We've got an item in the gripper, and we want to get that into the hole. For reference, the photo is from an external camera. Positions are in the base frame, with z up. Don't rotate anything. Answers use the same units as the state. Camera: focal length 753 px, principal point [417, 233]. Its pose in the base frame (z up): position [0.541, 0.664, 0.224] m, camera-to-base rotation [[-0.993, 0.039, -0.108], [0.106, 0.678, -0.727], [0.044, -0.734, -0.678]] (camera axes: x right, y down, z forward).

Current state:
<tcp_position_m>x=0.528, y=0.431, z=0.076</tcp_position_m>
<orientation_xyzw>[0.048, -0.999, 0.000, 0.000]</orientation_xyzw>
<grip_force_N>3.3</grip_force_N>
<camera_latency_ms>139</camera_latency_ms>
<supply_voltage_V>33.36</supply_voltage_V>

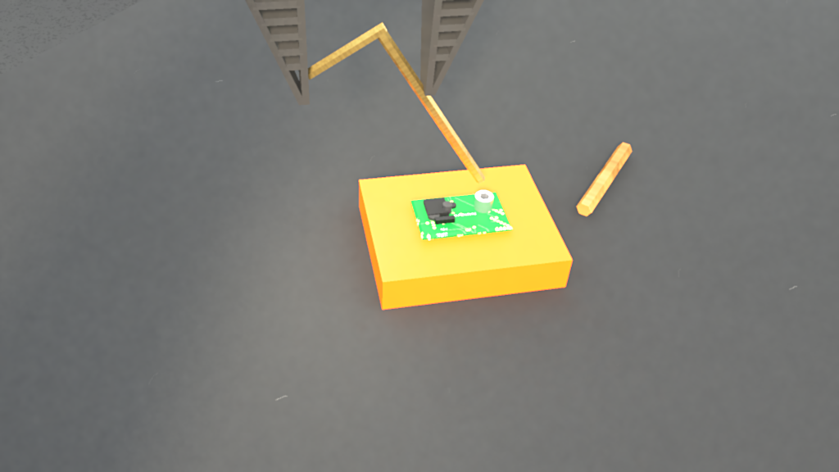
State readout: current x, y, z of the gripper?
x=0.528, y=0.431, z=0.076
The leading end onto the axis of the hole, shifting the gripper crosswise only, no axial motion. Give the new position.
x=0.527, y=0.435, z=0.076
